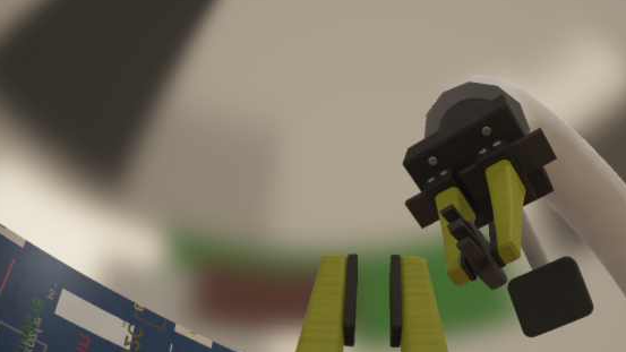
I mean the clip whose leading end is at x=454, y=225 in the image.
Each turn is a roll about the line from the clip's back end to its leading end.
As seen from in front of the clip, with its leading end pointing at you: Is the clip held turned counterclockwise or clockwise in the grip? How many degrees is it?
8.2° counterclockwise

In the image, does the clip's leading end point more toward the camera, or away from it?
toward

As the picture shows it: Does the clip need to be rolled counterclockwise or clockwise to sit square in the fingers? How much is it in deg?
8.2° clockwise

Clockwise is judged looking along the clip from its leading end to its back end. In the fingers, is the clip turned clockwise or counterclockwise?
counterclockwise
